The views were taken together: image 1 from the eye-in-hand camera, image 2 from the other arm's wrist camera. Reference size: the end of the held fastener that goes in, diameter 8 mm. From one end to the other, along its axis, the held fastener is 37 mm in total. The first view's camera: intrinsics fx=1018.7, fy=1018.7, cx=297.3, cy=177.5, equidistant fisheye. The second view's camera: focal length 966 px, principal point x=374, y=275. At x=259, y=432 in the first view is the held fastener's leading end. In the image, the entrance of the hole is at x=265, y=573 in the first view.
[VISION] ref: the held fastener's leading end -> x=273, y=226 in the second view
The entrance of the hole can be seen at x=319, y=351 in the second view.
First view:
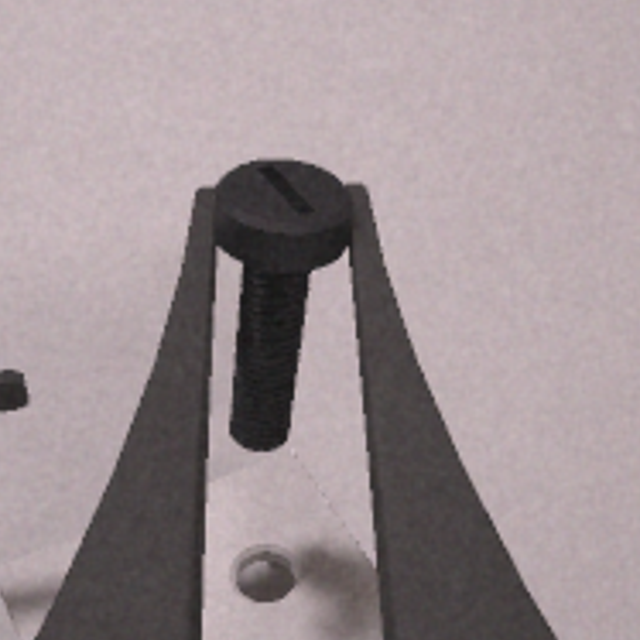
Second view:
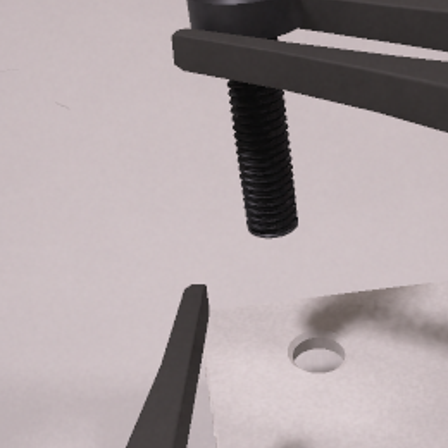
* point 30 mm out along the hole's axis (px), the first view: x=258, y=448
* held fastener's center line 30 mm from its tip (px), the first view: x=279, y=240
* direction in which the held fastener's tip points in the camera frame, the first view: [-0.10, 0.86, 0.50]
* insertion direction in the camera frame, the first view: [0.01, 0.80, 0.61]
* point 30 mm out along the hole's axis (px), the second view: x=319, y=201
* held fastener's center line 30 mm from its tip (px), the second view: x=248, y=32
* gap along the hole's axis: 24.0 mm
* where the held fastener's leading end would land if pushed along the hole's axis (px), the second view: x=277, y=343
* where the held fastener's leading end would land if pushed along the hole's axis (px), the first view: x=264, y=532
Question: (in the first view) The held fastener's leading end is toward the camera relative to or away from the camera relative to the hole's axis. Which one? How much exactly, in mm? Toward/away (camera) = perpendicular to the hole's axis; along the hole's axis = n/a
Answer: away, 7.3 mm
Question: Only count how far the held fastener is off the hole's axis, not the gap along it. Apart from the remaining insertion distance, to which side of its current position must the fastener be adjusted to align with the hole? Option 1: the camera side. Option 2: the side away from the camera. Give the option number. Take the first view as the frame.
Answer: 1
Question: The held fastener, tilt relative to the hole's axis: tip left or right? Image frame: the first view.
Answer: left
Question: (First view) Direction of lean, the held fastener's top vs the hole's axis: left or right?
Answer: right
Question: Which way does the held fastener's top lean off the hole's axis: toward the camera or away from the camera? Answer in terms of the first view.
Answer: away
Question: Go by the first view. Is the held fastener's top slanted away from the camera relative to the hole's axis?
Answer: yes
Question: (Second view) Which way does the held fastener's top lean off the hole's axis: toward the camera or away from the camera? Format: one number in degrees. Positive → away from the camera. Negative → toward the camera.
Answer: 8
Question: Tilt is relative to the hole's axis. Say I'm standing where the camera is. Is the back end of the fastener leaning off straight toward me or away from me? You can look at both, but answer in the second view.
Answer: Away
